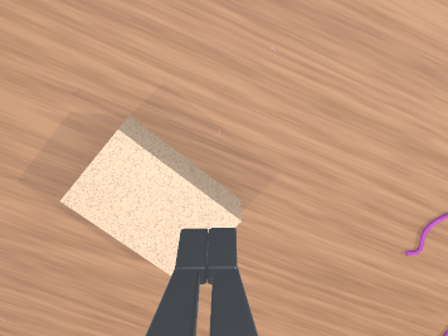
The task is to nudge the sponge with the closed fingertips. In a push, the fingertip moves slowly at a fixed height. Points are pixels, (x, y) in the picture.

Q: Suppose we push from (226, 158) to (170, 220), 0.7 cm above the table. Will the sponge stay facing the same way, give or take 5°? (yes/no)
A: no
